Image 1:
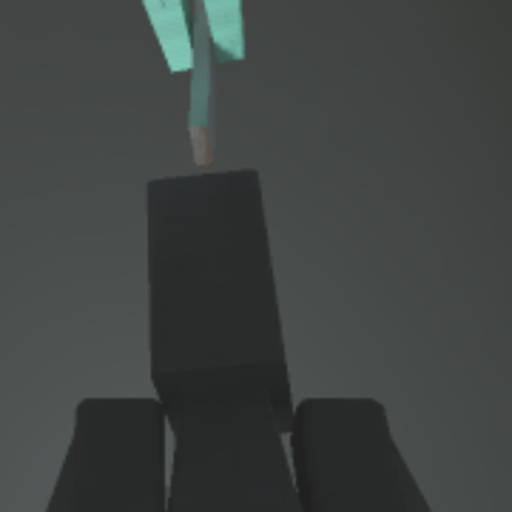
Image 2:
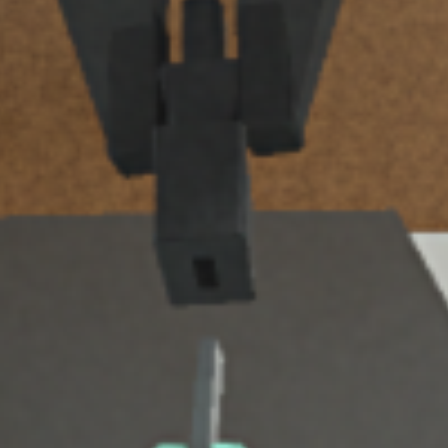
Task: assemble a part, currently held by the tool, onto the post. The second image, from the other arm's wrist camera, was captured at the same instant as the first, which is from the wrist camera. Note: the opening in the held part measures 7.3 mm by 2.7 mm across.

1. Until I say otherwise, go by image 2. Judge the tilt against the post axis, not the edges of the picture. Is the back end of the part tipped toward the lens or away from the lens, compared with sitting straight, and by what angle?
Away from the lens, 5.9°
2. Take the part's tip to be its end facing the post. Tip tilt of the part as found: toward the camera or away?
As found, the tip is tilted 5.9° toward the camera.
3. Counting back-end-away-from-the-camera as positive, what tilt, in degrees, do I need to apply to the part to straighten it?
-5.9 degrees
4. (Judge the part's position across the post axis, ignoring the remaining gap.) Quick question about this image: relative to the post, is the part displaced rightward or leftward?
It's displaced leftward.
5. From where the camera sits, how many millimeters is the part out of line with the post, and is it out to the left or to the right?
1 mm, to the left
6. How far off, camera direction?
1 mm too close to the camera.
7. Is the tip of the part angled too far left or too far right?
Too far right
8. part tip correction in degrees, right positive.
-4.3
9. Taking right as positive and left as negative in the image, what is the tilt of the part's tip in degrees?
4.3°
